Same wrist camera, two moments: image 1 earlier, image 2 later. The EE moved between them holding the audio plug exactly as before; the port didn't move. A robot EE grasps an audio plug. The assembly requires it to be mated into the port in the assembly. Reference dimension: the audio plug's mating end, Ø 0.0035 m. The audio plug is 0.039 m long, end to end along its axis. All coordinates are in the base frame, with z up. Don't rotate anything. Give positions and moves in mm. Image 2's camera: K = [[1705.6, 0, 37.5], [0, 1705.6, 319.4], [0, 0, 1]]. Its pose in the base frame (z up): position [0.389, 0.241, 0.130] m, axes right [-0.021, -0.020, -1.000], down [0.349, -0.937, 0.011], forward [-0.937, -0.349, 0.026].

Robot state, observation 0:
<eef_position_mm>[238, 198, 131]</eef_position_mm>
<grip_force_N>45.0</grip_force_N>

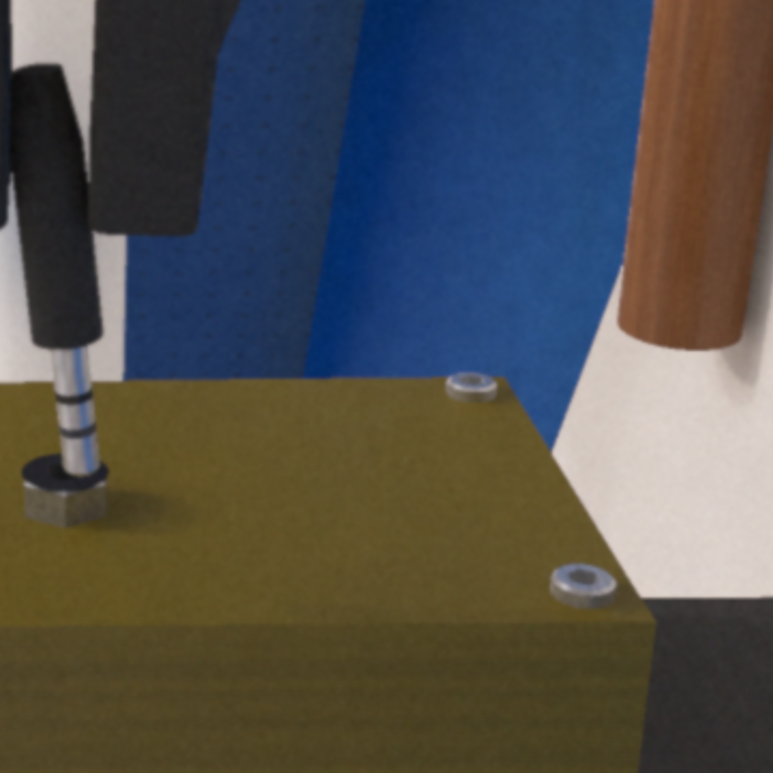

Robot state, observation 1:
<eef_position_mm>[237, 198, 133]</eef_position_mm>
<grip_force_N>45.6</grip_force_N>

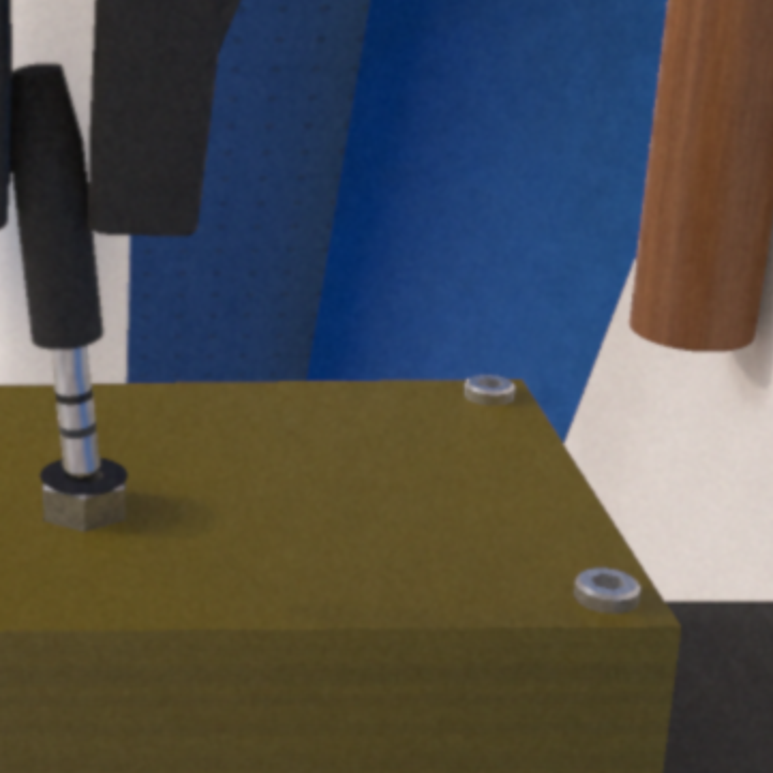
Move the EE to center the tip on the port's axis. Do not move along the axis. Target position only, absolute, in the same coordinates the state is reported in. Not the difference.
[217, 198, 133]
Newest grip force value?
45.6 N
